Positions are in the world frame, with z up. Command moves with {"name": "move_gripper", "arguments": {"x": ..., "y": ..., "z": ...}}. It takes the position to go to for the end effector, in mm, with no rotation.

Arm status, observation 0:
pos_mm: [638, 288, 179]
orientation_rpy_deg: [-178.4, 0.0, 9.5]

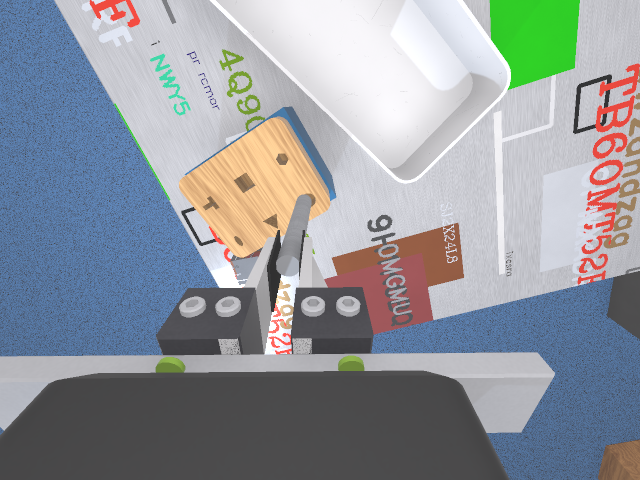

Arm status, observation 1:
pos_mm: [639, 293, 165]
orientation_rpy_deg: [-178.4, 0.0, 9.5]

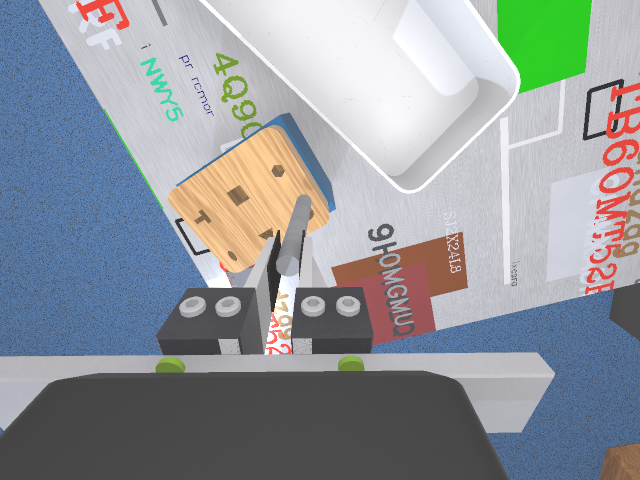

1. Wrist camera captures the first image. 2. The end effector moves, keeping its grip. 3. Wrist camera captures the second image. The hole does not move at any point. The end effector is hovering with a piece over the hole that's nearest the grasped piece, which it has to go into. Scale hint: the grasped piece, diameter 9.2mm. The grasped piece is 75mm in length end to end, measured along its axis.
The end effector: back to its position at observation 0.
{"name": "move_gripper", "arguments": {"x": 638, "y": 288, "z": 179}}
